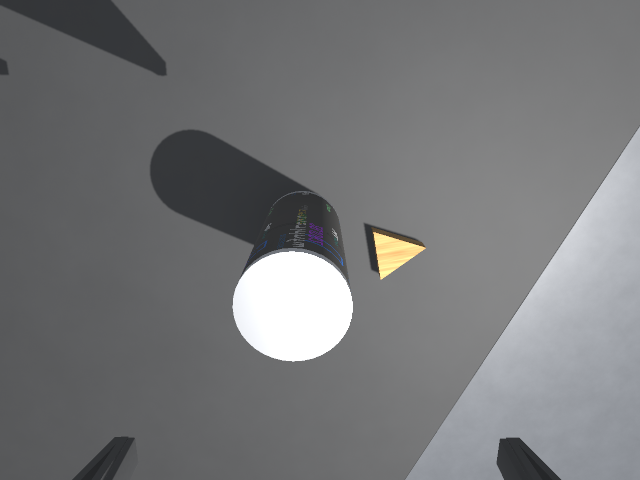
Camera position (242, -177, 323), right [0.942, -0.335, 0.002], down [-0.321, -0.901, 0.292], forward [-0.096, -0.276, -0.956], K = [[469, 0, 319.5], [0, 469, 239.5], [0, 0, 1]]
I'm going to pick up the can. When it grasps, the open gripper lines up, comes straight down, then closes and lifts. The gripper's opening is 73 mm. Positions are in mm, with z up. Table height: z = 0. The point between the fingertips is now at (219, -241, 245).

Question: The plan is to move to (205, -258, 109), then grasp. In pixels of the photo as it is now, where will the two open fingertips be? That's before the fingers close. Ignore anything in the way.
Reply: (229, 286) and (378, 286)

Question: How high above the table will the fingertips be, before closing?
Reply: 109 mm

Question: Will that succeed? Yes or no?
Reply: Yes
